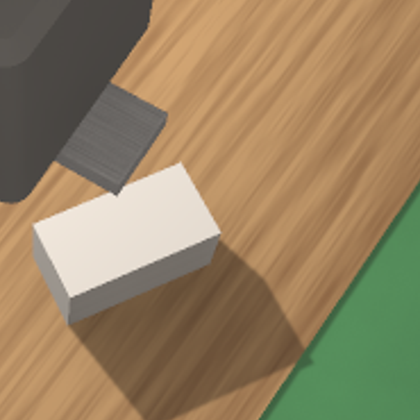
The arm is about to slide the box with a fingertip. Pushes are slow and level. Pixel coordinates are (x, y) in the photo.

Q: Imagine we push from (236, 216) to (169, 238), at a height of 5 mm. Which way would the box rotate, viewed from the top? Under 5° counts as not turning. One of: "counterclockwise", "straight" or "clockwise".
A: straight
